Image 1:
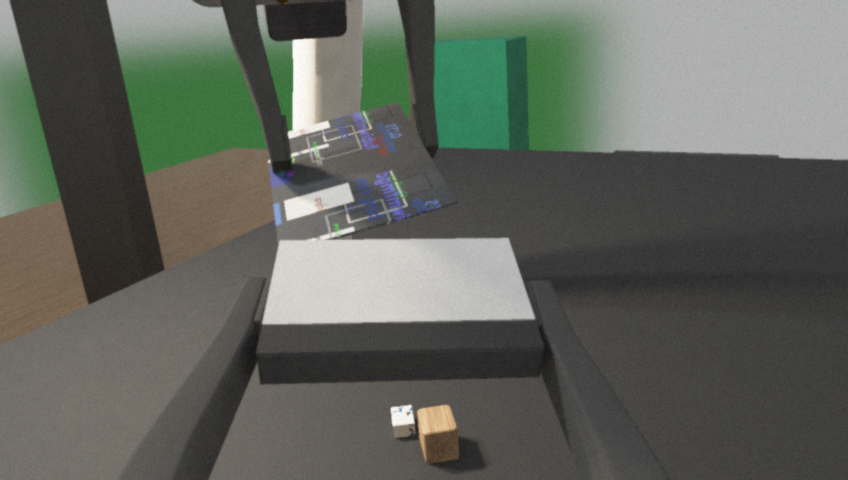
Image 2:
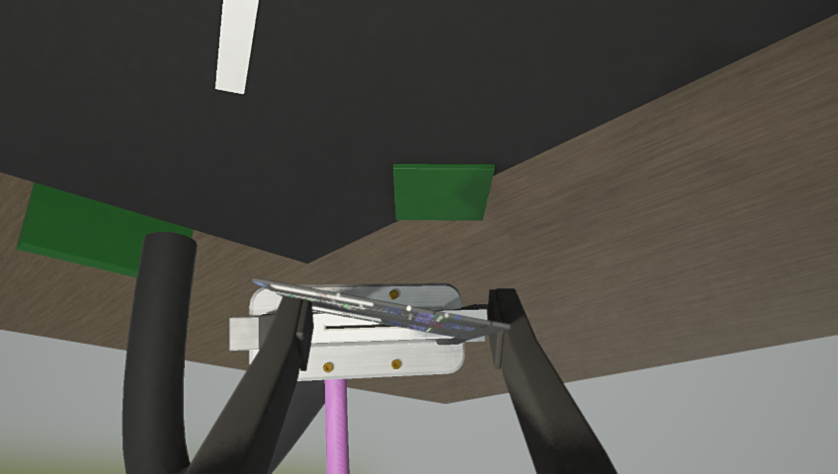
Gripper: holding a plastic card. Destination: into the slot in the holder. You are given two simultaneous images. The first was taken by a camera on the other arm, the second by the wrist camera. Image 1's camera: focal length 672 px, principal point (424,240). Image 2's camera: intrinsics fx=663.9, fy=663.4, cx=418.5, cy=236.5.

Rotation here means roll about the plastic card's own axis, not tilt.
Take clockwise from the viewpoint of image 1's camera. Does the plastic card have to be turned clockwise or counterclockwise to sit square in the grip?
Clockwise
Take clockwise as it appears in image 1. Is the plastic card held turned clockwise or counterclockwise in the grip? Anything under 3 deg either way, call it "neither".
Counterclockwise
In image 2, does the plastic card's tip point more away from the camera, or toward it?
Away
